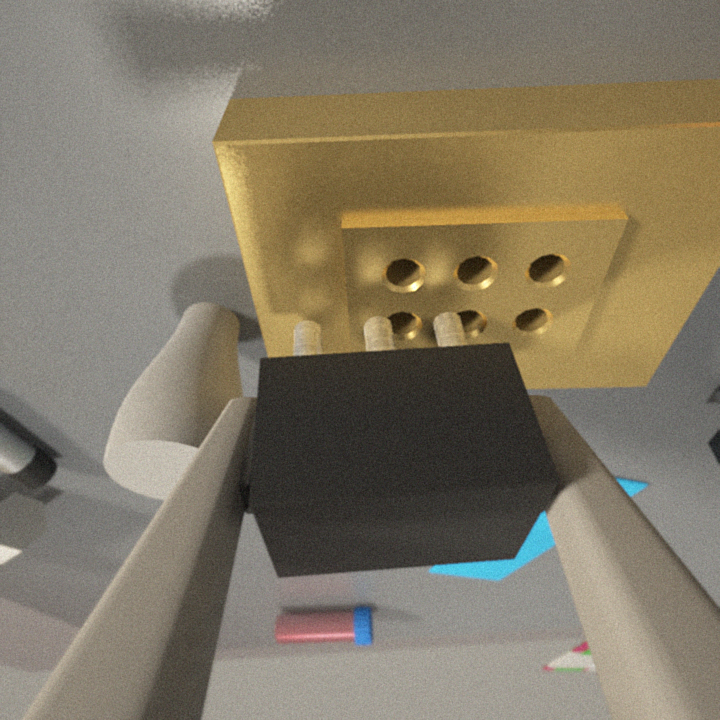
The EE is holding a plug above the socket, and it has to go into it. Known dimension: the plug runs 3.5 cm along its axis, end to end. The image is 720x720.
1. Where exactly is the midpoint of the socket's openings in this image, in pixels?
(471, 300)
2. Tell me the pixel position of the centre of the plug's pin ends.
(377, 349)
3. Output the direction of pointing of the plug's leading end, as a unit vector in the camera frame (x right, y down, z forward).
[-0.07, -0.74, 0.67]
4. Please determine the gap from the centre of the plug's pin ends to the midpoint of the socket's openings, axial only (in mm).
4.9 mm
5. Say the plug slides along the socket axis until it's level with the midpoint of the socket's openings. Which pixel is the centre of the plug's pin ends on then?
(376, 330)
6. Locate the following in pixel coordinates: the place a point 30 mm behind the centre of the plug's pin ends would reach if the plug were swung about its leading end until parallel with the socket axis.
(381, 505)
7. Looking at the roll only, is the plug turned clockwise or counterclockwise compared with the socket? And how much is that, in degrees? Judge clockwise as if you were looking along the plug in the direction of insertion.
clockwise, 1°
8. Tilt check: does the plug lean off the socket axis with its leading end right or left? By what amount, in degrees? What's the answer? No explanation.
left, 4°
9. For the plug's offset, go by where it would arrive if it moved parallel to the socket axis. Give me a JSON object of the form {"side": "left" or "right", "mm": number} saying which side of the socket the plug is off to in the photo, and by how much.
{"side": "left", "mm": 17.5}
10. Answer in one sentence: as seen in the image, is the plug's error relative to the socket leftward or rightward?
Its error is leftward.
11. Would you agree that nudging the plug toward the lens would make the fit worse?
No
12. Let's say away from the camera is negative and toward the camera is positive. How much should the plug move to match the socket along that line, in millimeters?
+4.6 mm
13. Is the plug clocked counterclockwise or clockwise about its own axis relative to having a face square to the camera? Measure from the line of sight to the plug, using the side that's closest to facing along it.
clockwise
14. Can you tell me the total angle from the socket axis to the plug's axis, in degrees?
4°
